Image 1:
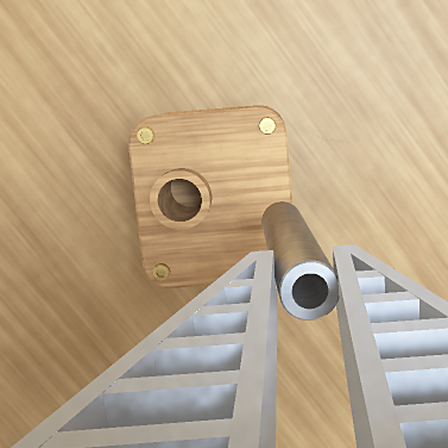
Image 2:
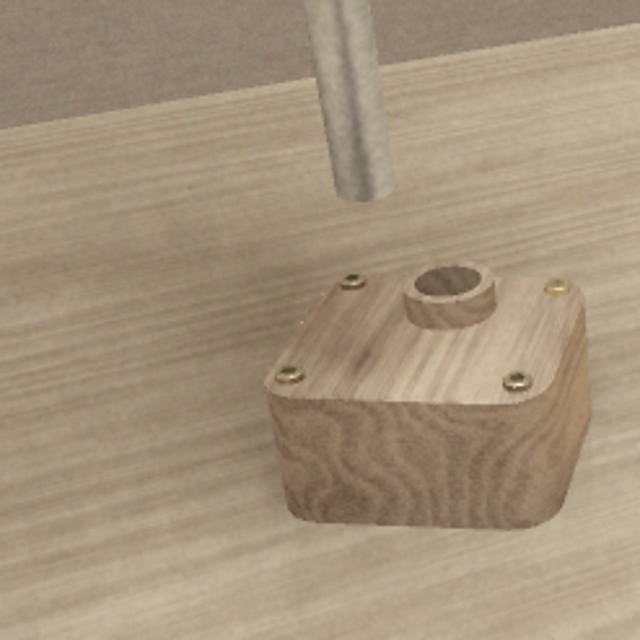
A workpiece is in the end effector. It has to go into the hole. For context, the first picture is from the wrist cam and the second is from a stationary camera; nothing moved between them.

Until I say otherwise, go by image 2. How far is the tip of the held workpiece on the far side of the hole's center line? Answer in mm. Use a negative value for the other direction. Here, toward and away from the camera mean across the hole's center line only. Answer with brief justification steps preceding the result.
Image 2: tip at (366, 187), hole at (448, 281)
Image 1: tip at (281, 221), hole at (179, 200)
Let g be the gap along the axis, d the offset away from image 2's camera, and s the offset to the right in image 2
s ≈ -11.7 mm
In image 2 it looks 16.6 mm out along the axis: 0.89 g + 0.45 d + 0.01 s = 16.6
In image 1 it looks -11.5 mm out along the axis: 0.21 g + 0.88 d - 0.42 s = -11.5
Solving: g = 32.1 mm, d = -26.3 mm
=> -26.3

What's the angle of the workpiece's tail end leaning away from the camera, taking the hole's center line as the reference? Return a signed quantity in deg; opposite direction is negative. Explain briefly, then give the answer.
Tip at (366, 187)
20 mm back along its center line: (347, 73)
If it were straight, that would be at (349, 70)
The difference has a component of 2.6 px toward the camera
At about 2.1 px/mm, that's 2.6 / 2.1 = 1.2 mm
Its tail end leans asin(1.2 / 20) = 3° that way, so its tip points away from the camera
=> -3

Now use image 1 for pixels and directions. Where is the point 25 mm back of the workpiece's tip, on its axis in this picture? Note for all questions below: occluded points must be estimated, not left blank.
(290, 243)

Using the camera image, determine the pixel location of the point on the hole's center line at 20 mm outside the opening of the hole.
(169, 213)

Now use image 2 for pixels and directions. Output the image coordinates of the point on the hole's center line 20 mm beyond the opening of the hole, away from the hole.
(436, 184)

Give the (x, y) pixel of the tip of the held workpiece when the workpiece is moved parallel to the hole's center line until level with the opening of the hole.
(390, 358)

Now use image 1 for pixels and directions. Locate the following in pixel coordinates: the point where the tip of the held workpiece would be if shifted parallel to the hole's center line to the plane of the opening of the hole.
(280, 199)
